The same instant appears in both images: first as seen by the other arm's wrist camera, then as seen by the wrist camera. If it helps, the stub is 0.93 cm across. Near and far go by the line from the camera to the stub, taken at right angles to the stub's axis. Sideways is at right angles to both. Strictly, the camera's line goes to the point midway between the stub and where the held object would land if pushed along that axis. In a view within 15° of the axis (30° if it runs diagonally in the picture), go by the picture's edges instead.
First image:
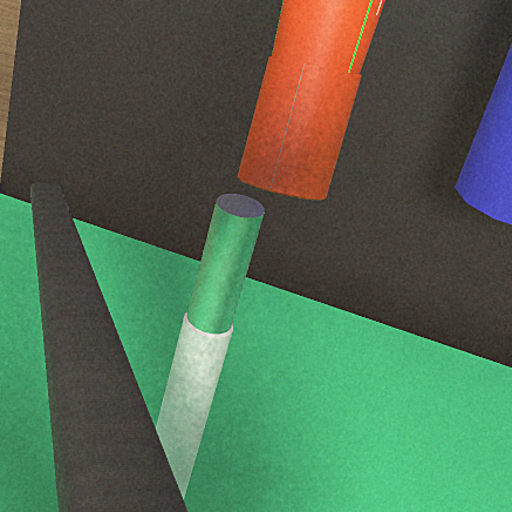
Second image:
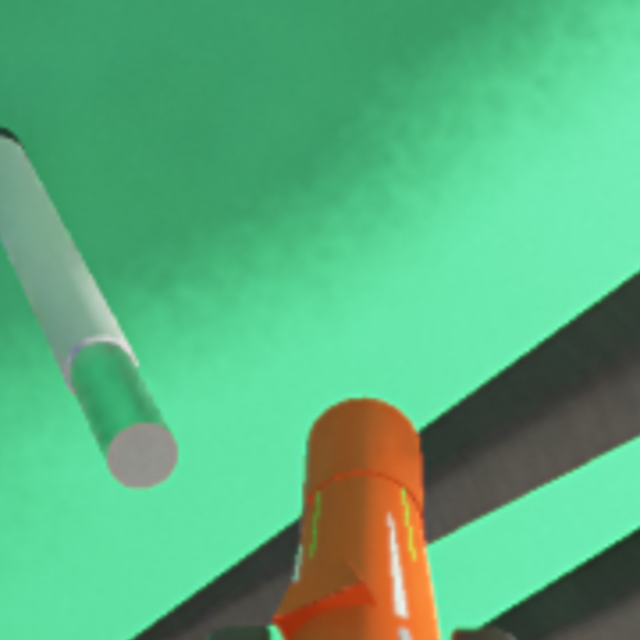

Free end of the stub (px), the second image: (143, 456)
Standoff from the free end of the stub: 17 mm

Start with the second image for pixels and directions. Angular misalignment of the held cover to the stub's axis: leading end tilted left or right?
Right

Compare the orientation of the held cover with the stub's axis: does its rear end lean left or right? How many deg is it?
Left, 16°
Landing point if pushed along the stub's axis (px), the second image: (323, 393)
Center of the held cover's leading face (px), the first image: (280, 188)
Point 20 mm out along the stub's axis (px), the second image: (177, 527)
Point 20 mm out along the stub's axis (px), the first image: (266, 111)
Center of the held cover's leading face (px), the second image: (362, 448)
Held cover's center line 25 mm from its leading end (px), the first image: (323, 32)
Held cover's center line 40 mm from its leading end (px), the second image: (361, 618)
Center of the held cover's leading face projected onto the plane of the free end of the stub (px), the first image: (254, 275)
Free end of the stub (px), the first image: (240, 205)

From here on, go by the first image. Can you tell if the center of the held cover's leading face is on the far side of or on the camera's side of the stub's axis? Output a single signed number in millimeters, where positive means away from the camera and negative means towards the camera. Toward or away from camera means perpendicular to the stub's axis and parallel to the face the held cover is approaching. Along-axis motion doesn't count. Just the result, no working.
-24

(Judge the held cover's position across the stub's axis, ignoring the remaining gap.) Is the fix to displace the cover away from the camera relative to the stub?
Yes
